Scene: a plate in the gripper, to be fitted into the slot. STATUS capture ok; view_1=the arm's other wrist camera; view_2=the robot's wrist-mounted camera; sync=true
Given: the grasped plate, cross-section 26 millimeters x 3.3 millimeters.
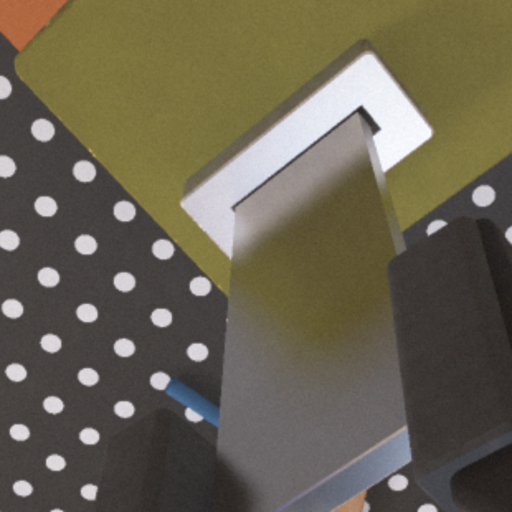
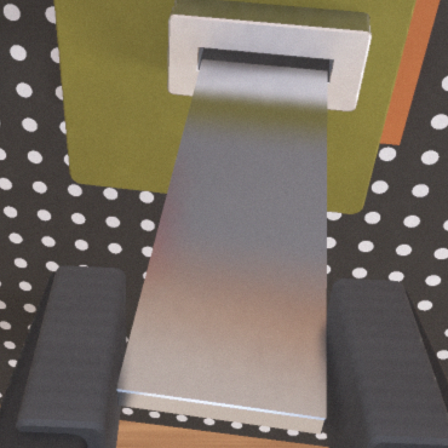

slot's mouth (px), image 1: x=304, y=169
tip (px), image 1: x=301, y=167
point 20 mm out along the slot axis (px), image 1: x=308, y=214
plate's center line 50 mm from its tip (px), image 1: x=313, y=305
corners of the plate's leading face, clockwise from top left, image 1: x=235, y=207, x=357, y=111, x=370, y=126, x=248, y=221
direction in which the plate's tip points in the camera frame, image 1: [0.02, -0.47, 0.88]
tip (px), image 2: x=263, y=71
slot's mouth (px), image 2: x=264, y=65
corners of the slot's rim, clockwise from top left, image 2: x=198, y=47, x=333, y=60, x=329, y=82, x=197, y=70
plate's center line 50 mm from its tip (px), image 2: x=243, y=223
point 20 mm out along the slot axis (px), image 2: x=257, y=116
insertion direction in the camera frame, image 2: [0.16, -0.68, 0.72]
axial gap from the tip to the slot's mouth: 1.1 mm
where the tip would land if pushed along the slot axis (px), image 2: x=263, y=69
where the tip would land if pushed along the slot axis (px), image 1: x=301, y=165

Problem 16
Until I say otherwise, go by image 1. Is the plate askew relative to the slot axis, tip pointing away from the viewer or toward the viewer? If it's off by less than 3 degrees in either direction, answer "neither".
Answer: neither

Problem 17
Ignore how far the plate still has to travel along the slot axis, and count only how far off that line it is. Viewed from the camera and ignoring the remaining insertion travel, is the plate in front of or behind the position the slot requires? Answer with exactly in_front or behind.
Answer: in_front

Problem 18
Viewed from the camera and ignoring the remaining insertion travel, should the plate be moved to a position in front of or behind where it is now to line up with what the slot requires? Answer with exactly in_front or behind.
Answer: behind

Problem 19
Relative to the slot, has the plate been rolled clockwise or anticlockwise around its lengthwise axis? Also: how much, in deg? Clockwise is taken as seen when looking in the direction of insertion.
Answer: 0 degrees
